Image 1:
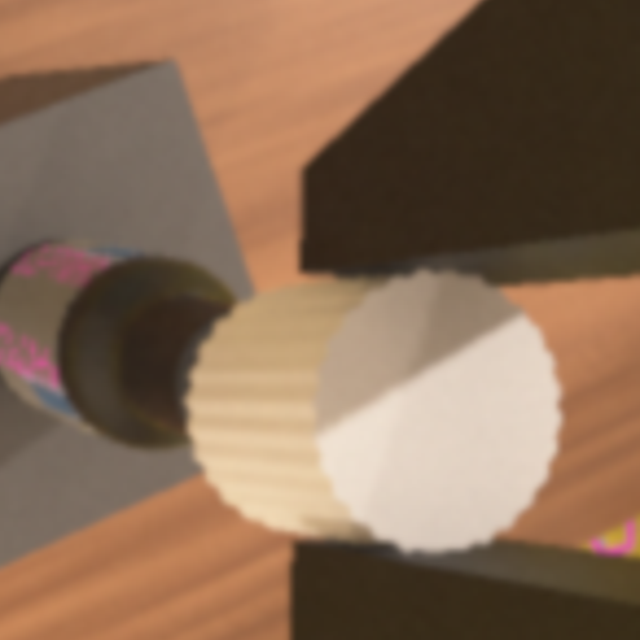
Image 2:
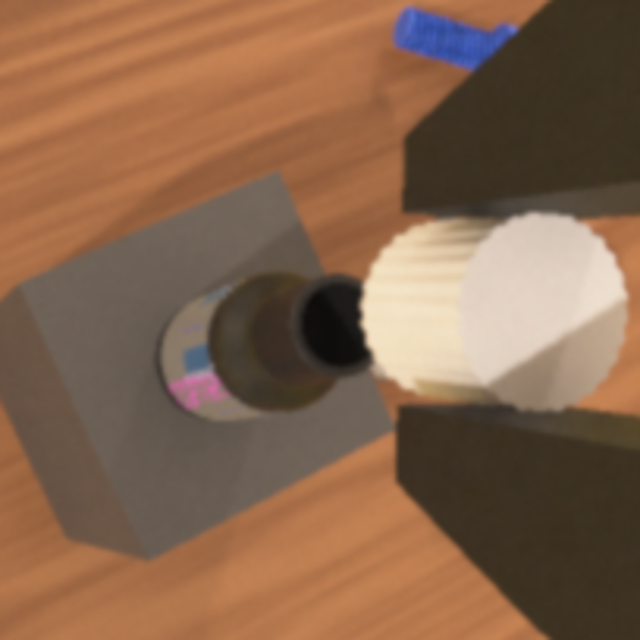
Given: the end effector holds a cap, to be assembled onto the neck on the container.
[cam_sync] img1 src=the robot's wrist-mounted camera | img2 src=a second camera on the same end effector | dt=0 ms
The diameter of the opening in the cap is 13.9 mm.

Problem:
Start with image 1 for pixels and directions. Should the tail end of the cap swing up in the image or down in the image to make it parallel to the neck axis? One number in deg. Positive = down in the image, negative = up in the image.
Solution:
7
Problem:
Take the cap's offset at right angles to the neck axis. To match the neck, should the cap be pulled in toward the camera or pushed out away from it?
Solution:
Pushed out
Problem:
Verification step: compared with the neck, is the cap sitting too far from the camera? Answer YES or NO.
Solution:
NO
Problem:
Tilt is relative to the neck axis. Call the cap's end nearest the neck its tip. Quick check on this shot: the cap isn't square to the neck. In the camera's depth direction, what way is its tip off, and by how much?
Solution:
Away from the camera, 2°
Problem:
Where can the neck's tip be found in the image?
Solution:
(245, 381)
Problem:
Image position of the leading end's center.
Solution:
(301, 408)
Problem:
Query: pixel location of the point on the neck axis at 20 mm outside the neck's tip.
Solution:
(352, 415)
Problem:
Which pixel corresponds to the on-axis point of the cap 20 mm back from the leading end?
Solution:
(434, 411)
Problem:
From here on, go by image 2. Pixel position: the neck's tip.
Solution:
(340, 324)
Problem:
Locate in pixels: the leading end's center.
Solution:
(441, 309)
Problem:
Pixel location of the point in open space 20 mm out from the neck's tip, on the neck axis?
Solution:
(414, 304)
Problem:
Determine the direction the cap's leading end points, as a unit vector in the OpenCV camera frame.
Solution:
[-0.44, 0.00, 0.90]
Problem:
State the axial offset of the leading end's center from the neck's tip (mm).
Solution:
19 mm
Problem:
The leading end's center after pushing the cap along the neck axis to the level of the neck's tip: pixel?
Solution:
(369, 328)
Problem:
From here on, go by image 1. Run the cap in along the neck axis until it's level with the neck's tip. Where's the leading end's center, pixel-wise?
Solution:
(205, 376)
